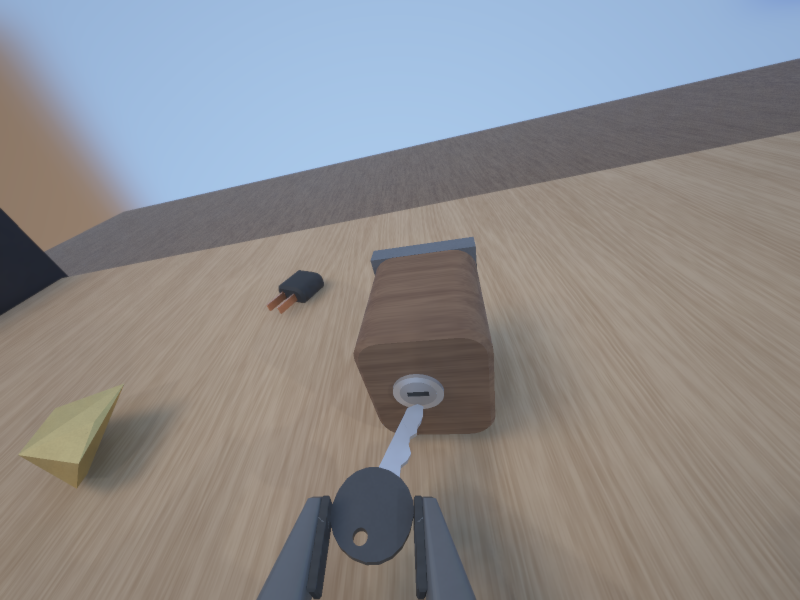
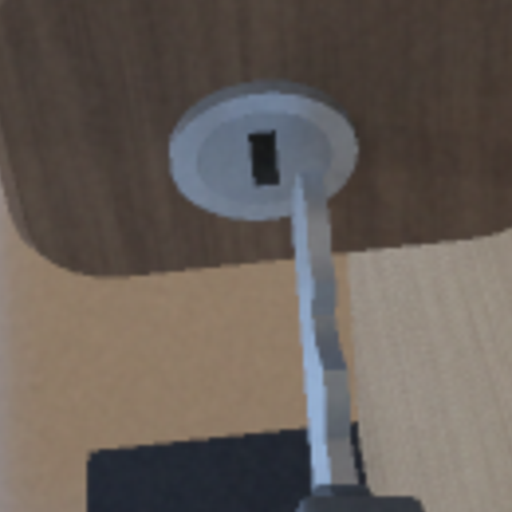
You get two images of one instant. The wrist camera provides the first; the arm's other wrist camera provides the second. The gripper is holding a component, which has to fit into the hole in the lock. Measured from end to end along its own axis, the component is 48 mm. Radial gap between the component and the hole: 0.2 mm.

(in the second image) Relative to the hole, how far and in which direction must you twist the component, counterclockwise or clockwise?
Twist it 12° counterclockwise.

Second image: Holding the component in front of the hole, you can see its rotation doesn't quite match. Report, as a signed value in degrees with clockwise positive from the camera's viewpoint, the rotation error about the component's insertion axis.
+12 degrees

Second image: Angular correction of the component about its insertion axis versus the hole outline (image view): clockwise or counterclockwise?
counterclockwise

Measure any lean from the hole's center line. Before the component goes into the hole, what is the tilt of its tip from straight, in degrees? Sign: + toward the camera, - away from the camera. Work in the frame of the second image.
+19°

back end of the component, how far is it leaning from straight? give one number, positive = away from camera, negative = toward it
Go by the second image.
+19°

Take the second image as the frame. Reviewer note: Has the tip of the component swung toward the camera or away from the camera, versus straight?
The tip has swung 19° toward the camera.

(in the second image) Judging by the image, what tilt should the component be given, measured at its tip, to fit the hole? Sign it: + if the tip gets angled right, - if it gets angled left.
-3°

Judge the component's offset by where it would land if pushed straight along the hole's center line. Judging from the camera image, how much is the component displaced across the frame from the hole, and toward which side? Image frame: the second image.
4 mm toward the right

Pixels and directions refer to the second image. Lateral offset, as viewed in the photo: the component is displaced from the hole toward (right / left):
Right

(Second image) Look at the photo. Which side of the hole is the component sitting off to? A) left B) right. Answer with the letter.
B
